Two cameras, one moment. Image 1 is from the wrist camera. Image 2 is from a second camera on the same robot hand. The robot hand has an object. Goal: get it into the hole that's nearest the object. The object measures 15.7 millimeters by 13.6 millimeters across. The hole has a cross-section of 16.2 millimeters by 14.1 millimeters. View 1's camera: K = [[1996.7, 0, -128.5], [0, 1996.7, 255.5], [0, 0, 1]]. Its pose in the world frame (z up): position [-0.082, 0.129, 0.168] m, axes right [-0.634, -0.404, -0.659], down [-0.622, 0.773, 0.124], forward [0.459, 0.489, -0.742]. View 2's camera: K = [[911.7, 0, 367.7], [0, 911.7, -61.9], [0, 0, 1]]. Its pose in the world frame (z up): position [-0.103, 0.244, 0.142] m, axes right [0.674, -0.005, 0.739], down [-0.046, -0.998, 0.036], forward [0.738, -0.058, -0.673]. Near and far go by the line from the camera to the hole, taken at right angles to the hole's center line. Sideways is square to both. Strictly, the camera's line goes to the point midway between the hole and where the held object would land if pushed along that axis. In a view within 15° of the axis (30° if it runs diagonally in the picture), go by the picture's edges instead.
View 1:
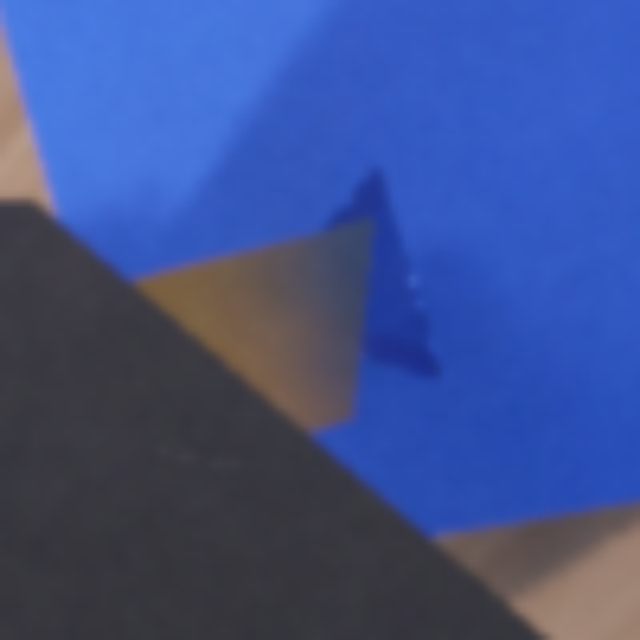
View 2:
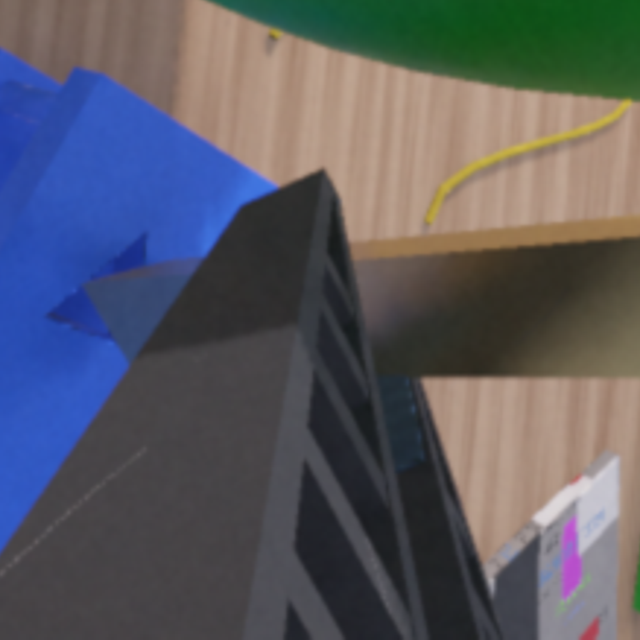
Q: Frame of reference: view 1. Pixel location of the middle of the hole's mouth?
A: [353, 289]
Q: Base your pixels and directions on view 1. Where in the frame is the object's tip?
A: [330, 294]
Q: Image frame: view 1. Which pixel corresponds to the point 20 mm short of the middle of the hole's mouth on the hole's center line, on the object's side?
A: [209, 330]
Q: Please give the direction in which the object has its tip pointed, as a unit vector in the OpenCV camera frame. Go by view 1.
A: [0.86, -0.20, 0.47]
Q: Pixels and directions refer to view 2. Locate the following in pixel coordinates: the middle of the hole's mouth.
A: [111, 299]
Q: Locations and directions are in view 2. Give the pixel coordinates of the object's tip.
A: [125, 307]
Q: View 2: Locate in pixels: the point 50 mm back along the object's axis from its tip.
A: [460, 286]
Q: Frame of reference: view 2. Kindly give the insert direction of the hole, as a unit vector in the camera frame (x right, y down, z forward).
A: [-0.74, -0.04, 0.67]
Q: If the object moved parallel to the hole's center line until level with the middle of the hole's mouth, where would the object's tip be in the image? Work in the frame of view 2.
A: [111, 299]
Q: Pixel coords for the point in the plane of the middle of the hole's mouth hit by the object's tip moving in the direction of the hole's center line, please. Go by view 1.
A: [352, 288]
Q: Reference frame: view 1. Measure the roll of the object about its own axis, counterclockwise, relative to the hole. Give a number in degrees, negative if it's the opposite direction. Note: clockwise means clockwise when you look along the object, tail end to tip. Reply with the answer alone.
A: -31
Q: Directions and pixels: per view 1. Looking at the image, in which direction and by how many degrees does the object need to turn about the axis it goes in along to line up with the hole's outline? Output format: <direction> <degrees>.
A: counterclockwise 31
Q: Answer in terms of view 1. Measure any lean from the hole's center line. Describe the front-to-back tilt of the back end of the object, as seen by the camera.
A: Leaning away from the camera
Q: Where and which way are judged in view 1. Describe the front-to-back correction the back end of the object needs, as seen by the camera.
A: Leaning toward the camera
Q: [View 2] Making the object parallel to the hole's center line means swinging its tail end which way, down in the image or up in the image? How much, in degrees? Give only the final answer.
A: down, 20 degrees
